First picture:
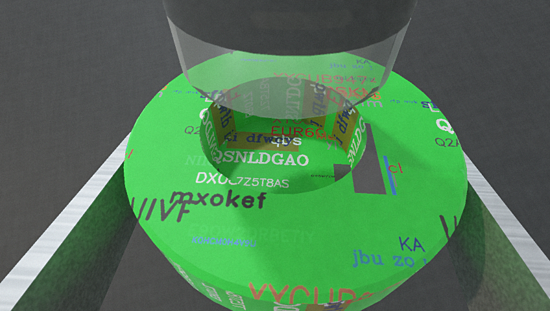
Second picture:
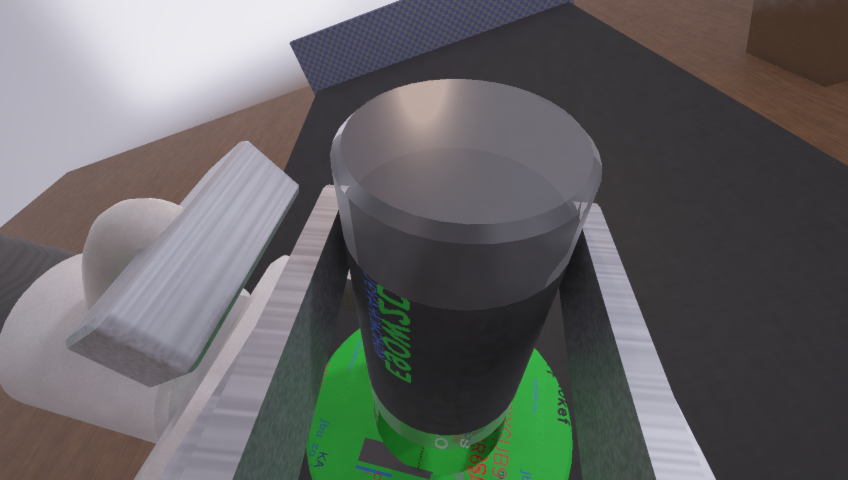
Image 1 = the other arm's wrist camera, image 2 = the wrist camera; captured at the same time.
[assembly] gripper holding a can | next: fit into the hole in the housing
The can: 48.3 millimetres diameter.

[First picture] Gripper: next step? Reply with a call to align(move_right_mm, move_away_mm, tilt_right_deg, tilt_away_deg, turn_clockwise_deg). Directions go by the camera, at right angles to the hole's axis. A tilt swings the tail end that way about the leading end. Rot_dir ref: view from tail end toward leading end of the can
align(0.0, 0.0, 0, 0, 0)
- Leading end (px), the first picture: [285, 57]
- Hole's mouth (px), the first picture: [282, 124]
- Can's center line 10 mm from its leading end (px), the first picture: [286, 13]
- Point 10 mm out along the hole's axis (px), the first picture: [283, 97]
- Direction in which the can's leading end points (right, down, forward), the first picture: [-0.01, 0.65, 0.76]
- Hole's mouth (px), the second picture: [439, 402]
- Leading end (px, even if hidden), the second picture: [442, 375]
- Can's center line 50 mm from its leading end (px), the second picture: [451, 286]
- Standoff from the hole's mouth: 22.0 mm
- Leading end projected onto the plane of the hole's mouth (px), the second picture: [439, 402]
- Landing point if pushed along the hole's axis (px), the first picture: [282, 124]
